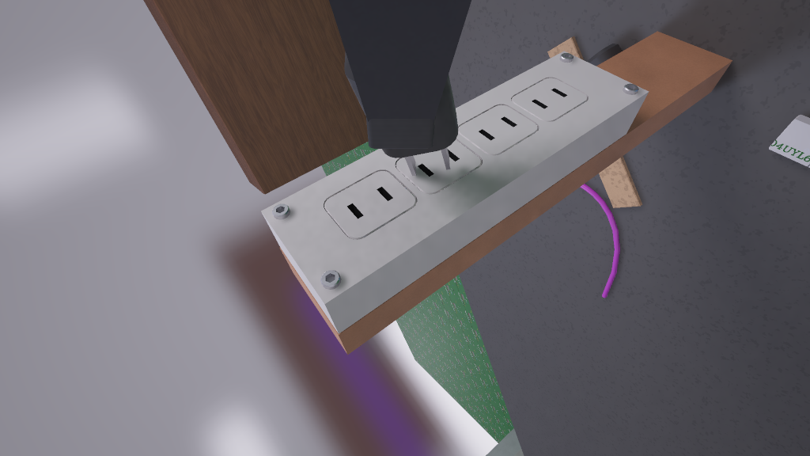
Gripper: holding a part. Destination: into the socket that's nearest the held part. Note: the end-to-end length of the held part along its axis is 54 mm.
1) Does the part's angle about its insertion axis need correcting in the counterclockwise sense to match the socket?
Yes.
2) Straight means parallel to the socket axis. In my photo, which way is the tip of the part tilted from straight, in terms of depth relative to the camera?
Away from the camera
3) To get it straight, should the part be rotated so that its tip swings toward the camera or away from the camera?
Toward the camera
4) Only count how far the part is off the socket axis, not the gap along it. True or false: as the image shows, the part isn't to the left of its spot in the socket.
False
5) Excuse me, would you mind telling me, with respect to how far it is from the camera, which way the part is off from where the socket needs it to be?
Too near the camera
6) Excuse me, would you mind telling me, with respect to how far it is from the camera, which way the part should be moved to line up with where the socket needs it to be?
Farther from the camera
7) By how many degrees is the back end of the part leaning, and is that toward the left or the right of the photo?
11.9°, toward the left.
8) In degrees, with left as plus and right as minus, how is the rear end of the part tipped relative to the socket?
+11.9°
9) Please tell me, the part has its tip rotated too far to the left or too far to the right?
Too far to the right.
